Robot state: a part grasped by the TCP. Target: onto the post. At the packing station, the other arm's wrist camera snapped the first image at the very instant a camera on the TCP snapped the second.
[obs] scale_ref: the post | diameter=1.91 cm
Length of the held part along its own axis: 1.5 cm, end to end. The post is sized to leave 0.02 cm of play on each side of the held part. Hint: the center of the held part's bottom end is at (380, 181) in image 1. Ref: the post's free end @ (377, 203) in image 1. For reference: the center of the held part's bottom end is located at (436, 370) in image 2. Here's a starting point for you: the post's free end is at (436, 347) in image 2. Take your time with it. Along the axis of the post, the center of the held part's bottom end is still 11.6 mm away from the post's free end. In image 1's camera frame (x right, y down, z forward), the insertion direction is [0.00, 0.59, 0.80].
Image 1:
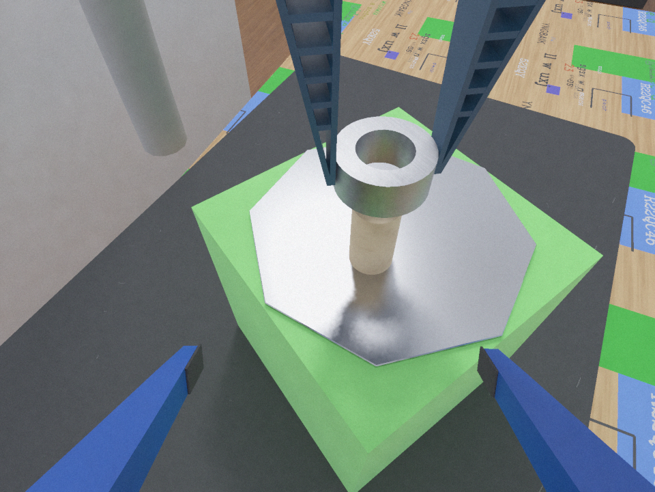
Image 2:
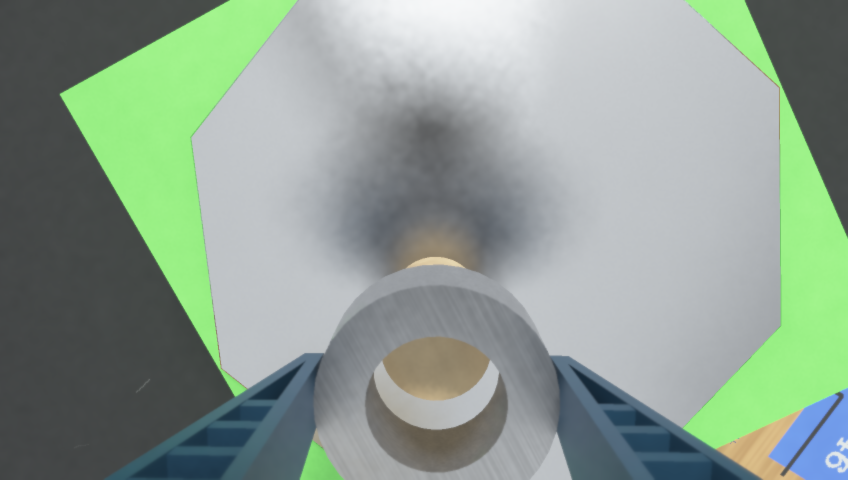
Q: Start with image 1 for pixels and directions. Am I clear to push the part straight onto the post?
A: Yes. It's lined up and straight, so push it straight on.

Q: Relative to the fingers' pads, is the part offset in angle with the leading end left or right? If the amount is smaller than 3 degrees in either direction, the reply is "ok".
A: ok

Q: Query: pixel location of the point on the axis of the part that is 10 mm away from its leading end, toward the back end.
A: (384, 159)

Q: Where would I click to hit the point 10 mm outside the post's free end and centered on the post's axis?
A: (380, 184)

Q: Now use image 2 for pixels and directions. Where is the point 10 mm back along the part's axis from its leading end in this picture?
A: (436, 393)

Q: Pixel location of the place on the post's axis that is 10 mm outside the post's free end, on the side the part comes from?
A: (436, 366)

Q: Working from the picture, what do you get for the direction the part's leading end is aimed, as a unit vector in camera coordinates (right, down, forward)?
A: [0.01, -0.16, 0.99]

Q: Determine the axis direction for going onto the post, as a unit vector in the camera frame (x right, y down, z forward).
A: [0.01, -0.16, 0.99]

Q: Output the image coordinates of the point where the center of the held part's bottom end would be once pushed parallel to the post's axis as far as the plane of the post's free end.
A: (436, 347)

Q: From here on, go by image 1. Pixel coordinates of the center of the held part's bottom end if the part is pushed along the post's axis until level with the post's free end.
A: (377, 203)
